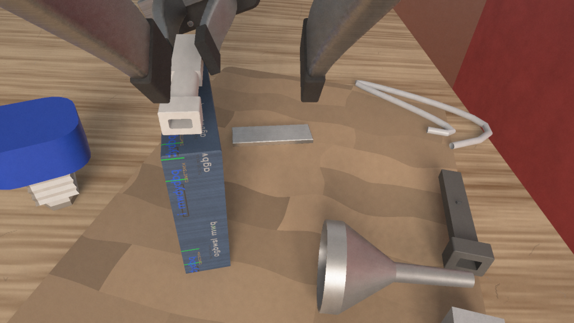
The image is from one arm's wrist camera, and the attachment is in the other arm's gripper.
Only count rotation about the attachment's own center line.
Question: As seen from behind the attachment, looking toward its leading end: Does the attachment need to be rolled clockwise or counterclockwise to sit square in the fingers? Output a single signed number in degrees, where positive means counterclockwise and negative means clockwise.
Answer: -20.4

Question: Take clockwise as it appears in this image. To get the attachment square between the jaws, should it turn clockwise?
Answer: no

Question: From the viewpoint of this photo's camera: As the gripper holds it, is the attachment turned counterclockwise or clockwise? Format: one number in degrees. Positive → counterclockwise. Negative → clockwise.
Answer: -20.4

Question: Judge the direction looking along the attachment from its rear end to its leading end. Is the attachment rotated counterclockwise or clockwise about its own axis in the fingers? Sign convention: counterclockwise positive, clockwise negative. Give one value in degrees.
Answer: 20.4
